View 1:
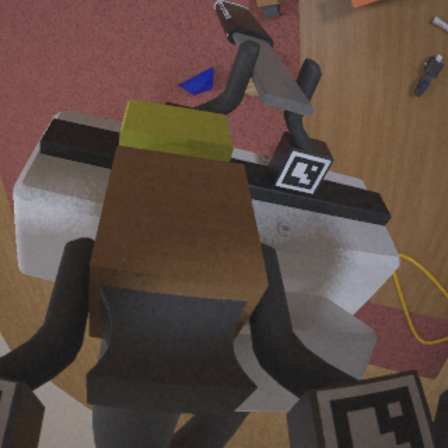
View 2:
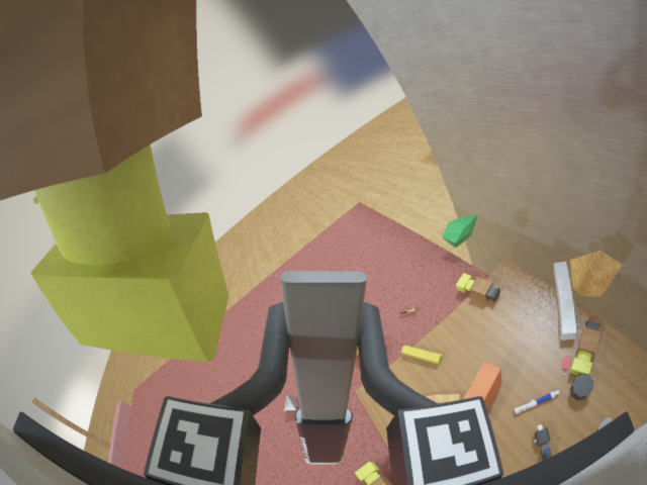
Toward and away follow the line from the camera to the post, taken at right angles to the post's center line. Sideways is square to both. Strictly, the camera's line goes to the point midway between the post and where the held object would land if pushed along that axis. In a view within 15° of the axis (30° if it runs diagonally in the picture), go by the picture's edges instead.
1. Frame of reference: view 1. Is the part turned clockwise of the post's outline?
No.

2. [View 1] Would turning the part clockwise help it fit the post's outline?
Yes.

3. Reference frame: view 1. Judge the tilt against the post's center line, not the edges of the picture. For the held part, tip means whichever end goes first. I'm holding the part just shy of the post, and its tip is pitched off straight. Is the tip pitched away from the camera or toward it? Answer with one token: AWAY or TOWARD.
TOWARD

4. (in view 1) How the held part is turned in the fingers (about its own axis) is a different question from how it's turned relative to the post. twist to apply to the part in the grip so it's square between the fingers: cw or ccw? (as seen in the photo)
ccw

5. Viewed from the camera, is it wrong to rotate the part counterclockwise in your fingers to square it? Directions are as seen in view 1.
No

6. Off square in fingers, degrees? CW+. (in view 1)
+9°

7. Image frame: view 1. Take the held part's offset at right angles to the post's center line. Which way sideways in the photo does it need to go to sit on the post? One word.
right

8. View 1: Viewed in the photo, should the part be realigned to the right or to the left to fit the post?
Right
